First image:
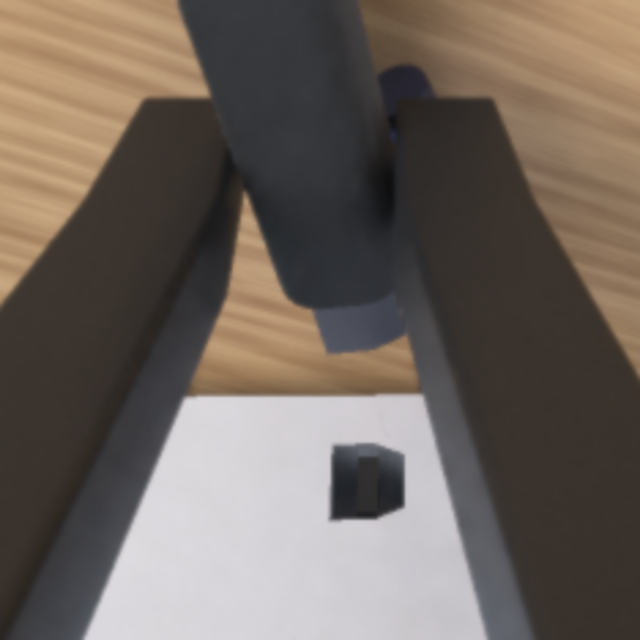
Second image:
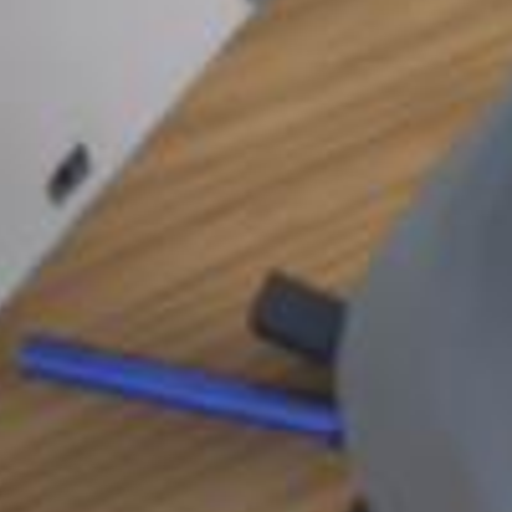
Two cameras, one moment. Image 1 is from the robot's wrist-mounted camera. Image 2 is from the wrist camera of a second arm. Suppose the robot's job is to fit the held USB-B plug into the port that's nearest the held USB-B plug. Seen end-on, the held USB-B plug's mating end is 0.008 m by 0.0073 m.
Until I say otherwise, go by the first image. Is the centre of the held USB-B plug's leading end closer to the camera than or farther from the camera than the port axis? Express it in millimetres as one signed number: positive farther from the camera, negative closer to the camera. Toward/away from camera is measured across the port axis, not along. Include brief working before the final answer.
The first image: leading end at (367, 314), port at (367, 481)
The second image: leading end at (261, 303), port at (68, 176)
Let g be the gap along the axis, d the offset away from the first image's camera, and s the offset to the right in the first image
s ≈ 0.0 mm
In the first image it looks 14.7 mm out along the axis: 0.45 g + 0.89 d = 14.7
In the second image it looks 29.3 mm out along the axis: 0.91 g + 0.39 d - 0.11 s = 29.3
Solving: g = 32.1 mm, d = 0.3 mm
=> 0.3

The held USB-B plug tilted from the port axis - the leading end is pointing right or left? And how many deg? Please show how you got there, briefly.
Leading end at (367, 314)
30 mm back along its center line: (306, 111)
If it were straight, that would be at (367, 106)
The difference has a component of 61.1 px left
At about 12.54 px/mm, that's 61.1 / 12.54 = 4.9 mm
Its tail end leans asin(4.9 / 30) = 9° that way, so its leading end points right
=> Right, 9°

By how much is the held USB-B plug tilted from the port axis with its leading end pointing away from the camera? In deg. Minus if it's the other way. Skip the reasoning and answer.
0
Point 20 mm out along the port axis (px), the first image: (367, 383)
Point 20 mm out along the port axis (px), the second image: (188, 254)
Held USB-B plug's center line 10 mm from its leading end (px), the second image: (329, 333)
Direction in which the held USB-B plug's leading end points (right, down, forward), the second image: [-0.91, -0.40, 0.13]
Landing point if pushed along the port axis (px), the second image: (68, 177)
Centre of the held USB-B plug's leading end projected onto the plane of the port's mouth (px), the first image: (368, 478)
